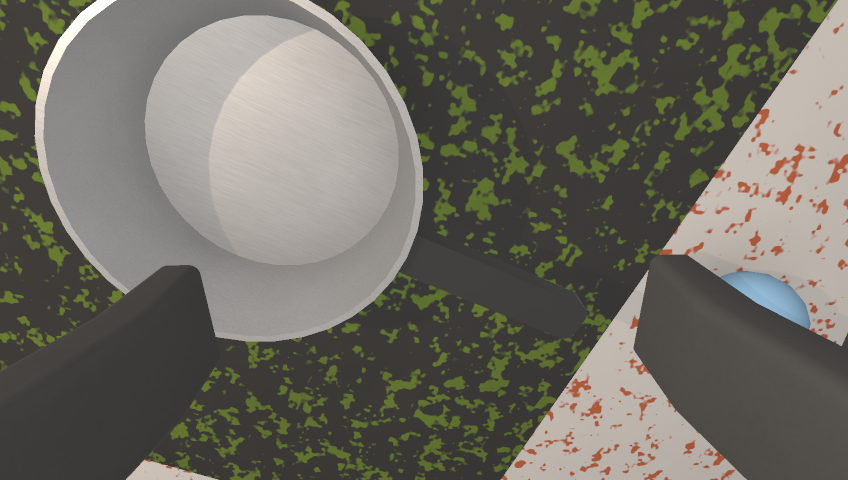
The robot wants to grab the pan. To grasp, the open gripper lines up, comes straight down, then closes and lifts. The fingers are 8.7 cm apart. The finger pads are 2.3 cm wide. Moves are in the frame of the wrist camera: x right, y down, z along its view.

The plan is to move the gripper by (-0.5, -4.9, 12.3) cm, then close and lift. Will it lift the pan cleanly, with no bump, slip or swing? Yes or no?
No

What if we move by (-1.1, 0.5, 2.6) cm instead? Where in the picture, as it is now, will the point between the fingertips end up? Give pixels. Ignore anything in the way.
(383, 314)
